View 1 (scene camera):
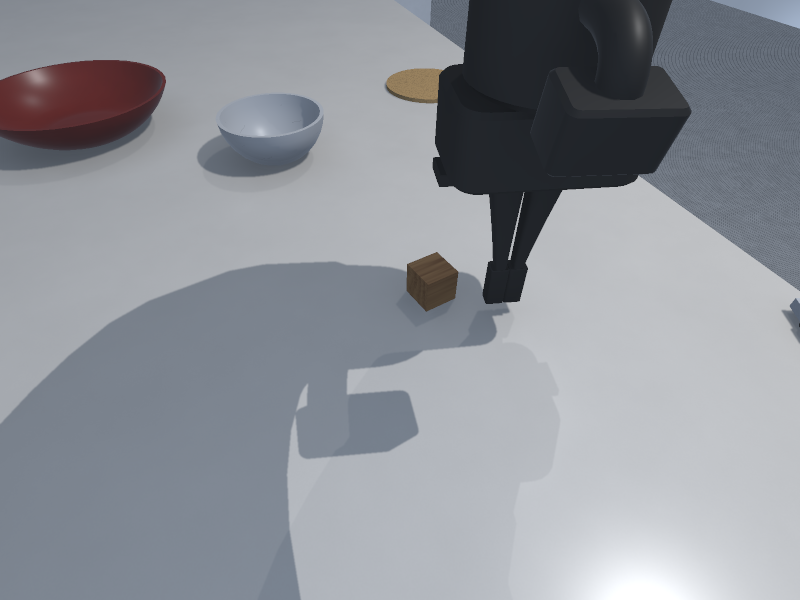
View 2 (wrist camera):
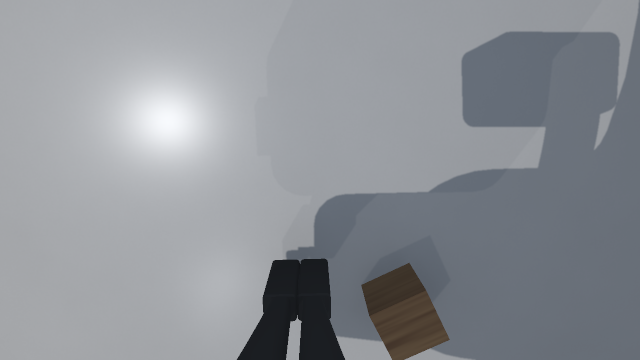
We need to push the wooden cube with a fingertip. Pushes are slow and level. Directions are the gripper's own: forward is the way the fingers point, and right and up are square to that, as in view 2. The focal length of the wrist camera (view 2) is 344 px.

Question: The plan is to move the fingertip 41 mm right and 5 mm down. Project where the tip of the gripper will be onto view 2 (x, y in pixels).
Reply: (408, 278)

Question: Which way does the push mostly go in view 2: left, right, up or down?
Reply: right

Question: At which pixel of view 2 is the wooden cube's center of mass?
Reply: (402, 310)

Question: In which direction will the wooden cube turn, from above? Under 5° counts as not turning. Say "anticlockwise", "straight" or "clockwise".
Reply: clockwise
